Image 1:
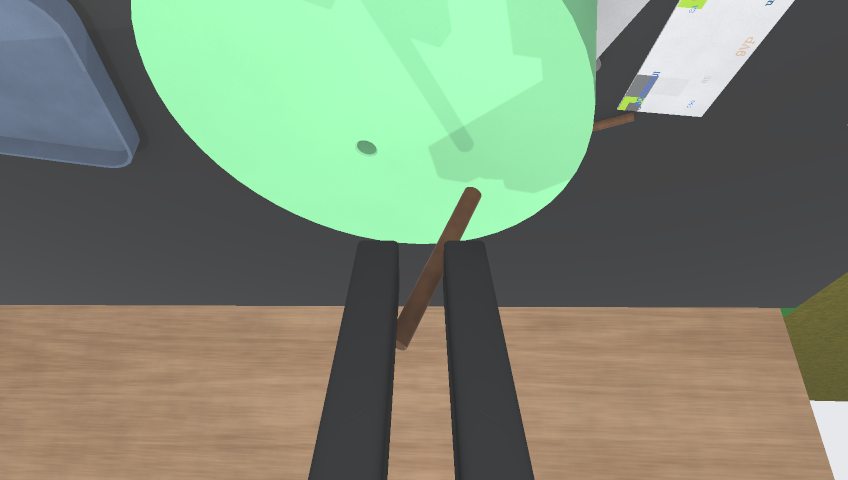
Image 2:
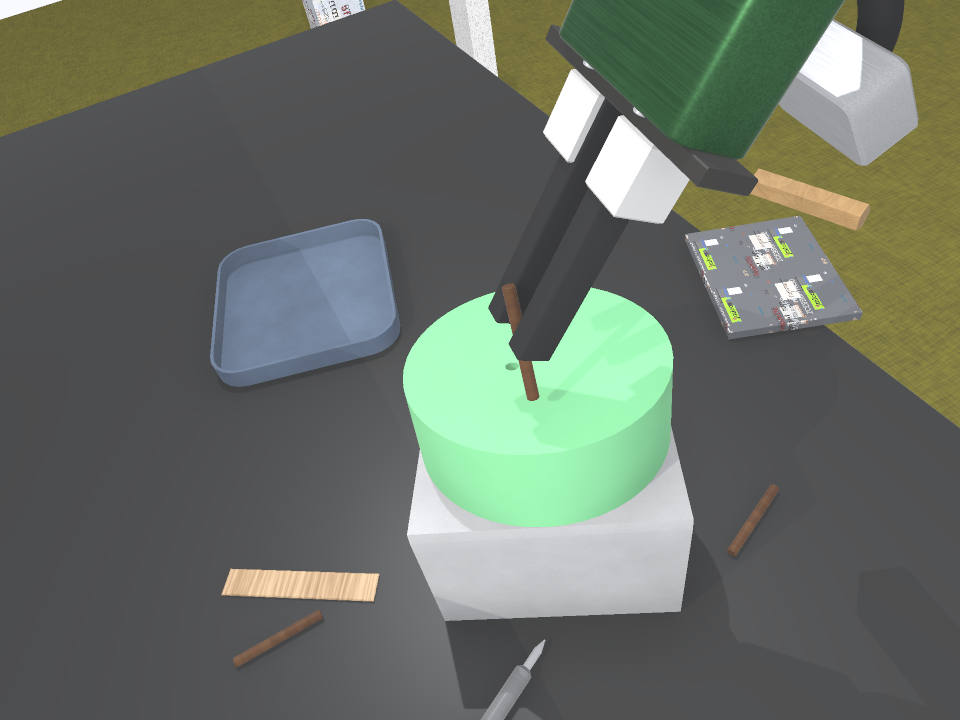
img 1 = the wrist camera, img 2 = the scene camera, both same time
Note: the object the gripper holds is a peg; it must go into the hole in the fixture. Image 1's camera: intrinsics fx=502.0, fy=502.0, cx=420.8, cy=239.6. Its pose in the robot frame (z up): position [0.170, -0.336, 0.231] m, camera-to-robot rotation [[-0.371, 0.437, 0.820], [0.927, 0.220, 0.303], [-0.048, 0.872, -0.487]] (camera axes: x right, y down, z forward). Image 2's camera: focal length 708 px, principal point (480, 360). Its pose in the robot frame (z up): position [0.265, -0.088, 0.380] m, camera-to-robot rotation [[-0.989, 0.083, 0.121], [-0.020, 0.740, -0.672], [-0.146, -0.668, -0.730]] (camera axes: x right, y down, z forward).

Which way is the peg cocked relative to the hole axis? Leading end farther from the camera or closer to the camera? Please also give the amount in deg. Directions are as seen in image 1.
Closer, 3 deg
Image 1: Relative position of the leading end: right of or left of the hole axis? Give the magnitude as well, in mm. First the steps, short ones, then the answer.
Leading end at (473, 192), hole at (366, 148)
Gap along the axis ≈ 7.9 mm
Pushed straight in, it lands at (477, 172)
Its miss has a component of 113.3 px right
Scale that way ≈ 3.27 px/mm
Offset = 113.3 / 3.27 = 34.6 mm
Answer: Right, 34.6 mm
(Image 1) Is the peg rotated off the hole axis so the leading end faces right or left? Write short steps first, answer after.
Leading end at (473, 192)
50 mm back along its center line: (399, 338)
If it were straight, that would be at (444, 351)
The difference has a component of 45.1 px left
At about 4.05 px/mm, that's 45.1 / 4.05 = 11.1 mm
Its tail end leans asin(11.1 / 50) = 13° that way, so its leading end points right
Answer: Right
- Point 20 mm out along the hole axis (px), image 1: (348, 199)
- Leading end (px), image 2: (533, 398)
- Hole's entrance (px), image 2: (512, 365)
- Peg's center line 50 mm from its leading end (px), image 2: (509, 290)
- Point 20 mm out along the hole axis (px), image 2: (507, 331)
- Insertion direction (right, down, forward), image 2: [0.14, 0.78, 0.61]
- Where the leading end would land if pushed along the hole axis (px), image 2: (535, 411)
